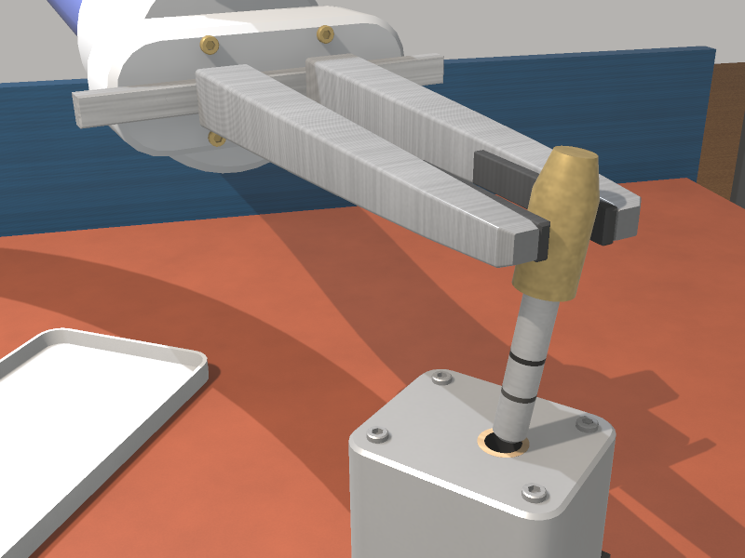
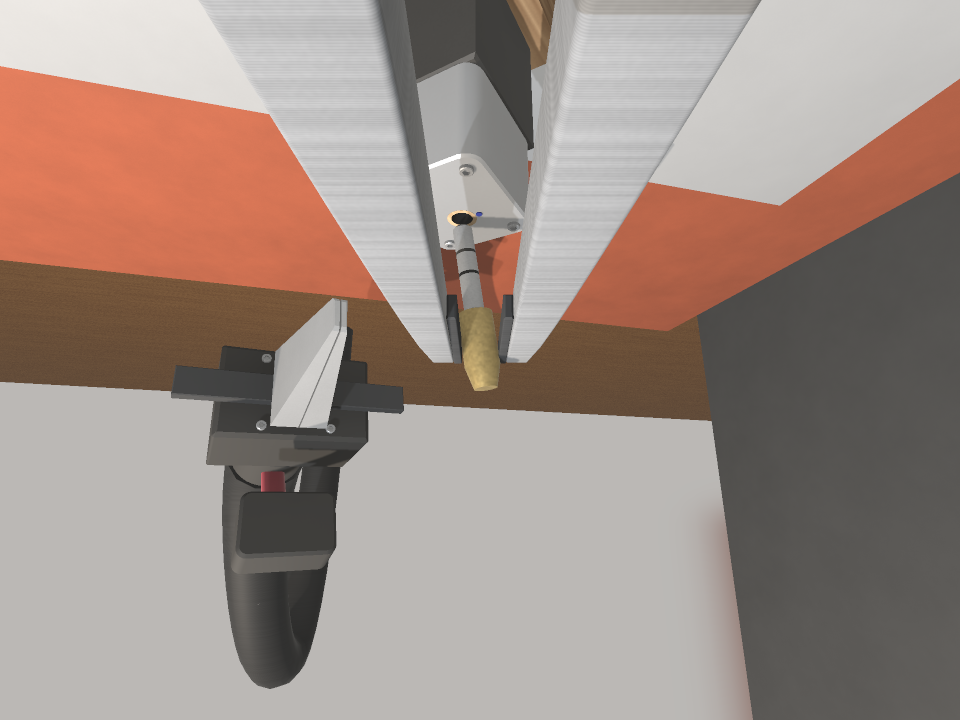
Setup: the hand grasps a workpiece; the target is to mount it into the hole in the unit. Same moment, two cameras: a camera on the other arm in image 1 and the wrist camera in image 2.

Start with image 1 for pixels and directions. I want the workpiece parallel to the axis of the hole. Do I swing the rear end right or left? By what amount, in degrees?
left, 8°
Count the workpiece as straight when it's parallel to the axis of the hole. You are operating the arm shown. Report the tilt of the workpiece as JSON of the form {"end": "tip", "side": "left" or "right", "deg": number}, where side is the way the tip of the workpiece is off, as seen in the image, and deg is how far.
{"end": "tip", "side": "left", "deg": 8}
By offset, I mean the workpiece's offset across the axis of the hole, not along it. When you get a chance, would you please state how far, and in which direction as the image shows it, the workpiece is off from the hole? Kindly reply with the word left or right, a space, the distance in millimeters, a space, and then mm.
right 0.9 mm
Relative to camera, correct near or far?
Far
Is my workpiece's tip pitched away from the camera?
No.
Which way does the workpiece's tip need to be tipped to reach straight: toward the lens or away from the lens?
Away from the lens, by 3°.
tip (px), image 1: (508, 436)
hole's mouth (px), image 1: (503, 442)
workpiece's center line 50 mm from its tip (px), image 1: (570, 175)
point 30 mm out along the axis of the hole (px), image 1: (512, 296)
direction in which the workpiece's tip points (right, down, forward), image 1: [-0.14, 0.91, 0.39]
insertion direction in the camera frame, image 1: [0.01, 0.91, 0.41]
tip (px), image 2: (462, 227)
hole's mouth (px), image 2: (462, 218)
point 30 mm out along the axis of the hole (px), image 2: (461, 304)
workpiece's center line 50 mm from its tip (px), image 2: (484, 375)
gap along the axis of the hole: 2.3 mm
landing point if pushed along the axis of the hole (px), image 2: (462, 221)
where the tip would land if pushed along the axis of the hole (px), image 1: (507, 446)
